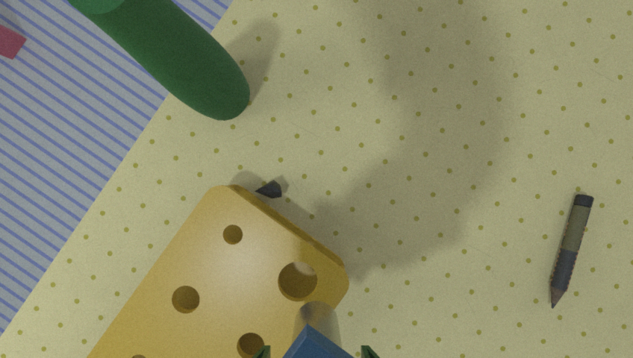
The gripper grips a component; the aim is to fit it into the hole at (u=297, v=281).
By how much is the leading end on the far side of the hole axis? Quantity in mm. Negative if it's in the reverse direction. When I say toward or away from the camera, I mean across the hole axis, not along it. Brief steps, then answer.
Leading end at (316,322), hole at (297,281)
Gap along the axis ≈ 17.0 mm
Pushed straight in, it lands at (316,308)
Its miss has a component of 25.5 px further from the camera
Scale that way ≈ 1.47 px/mm
Offset = 25.5 / 1.47 = 17.3 mm
Final answer: 17.3

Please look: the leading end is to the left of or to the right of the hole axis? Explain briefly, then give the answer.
Leading end at (316,322), hole at (297,281)
Gap along the axis ≈ 17.0 mm
Pushed straight in, it lands at (316,308)
Its miss has a component of 20.8 px to the right
Scale that way ≈ 1.47 px/mm
Offset = 20.8 / 1.47 = 14.1 mm
Final answer: right
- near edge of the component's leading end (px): (318,300)
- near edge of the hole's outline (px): (299,261)
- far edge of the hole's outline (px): (296,301)
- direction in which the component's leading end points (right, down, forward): [0.00, 0.00, 1.00]
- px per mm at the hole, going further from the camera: 1.5
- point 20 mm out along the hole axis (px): (295,294)
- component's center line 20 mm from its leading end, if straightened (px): (316,342)
